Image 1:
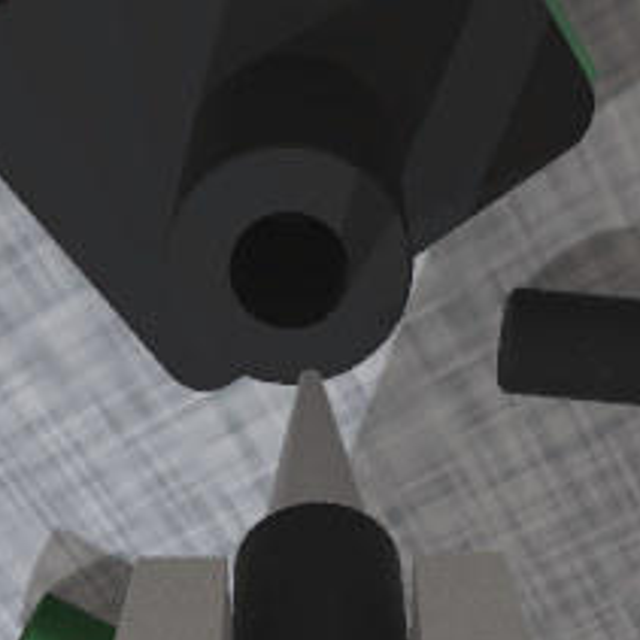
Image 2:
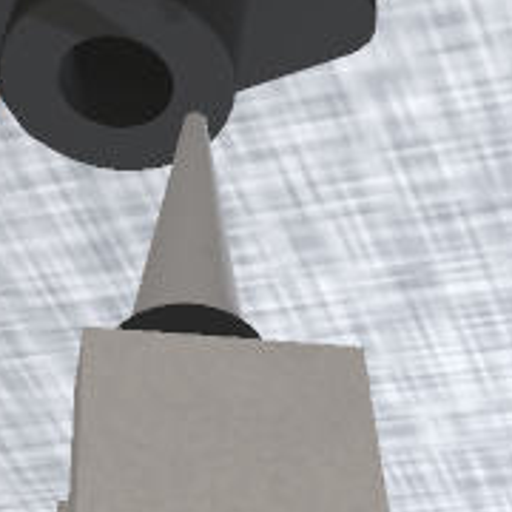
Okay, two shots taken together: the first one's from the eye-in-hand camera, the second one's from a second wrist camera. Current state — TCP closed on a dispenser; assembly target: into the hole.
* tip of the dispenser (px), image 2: (195, 120)
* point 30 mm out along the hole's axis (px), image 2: (69, 274)
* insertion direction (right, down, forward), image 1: [-0.01, -0.62, 0.79]
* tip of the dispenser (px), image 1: (310, 378)
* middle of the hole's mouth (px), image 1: (289, 271)
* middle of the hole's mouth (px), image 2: (115, 82)
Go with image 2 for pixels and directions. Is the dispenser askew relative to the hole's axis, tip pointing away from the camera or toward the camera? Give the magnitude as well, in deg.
away, 1°
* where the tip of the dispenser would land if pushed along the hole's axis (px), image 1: (310, 353)
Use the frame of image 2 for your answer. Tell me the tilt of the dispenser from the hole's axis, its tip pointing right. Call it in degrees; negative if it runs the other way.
-5
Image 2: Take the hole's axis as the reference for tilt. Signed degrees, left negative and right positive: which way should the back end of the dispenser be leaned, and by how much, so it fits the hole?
-5°
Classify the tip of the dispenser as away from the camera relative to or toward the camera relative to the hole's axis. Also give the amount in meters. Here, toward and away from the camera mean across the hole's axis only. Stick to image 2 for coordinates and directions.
toward, 0.0025 m
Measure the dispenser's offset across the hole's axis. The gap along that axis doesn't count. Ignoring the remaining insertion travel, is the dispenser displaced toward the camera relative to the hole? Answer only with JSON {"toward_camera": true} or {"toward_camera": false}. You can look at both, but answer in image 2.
{"toward_camera": true}
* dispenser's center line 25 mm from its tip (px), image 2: (188, 287)
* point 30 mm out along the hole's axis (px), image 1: (286, 394)
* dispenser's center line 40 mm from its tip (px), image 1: (318, 609)
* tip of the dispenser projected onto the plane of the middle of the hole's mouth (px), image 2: (201, 83)
